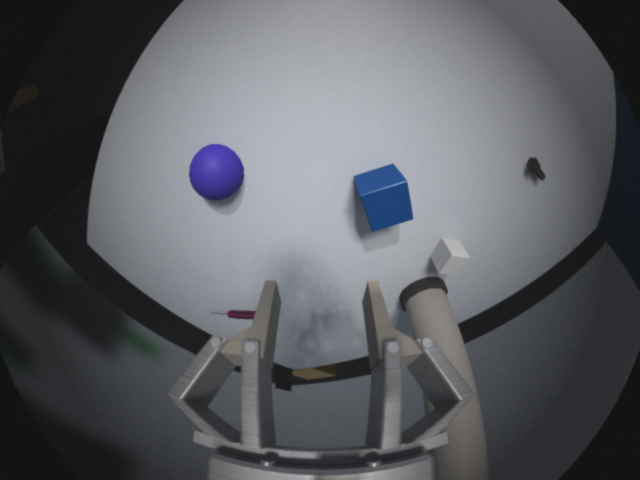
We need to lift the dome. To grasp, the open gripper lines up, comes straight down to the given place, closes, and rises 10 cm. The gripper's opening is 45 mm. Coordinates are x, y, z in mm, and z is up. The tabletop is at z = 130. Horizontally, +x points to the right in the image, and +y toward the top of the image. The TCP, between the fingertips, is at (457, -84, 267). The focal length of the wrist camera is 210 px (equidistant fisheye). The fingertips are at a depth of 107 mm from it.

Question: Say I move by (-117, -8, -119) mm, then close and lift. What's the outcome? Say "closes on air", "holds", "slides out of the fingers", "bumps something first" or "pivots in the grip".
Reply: bumps something first

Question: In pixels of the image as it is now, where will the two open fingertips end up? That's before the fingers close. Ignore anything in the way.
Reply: (196, 200) and (230, 197)

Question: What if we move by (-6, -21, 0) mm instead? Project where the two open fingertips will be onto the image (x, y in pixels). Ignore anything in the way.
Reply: (273, 311) and (348, 312)

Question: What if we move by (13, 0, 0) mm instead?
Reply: (303, 292) and (387, 291)

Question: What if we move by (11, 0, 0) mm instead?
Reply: (298, 292) and (383, 291)

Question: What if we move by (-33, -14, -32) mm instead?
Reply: (242, 264) and (305, 266)

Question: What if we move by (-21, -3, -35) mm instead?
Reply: (255, 250) and (323, 250)

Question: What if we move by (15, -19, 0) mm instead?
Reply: (308, 310) and (383, 309)
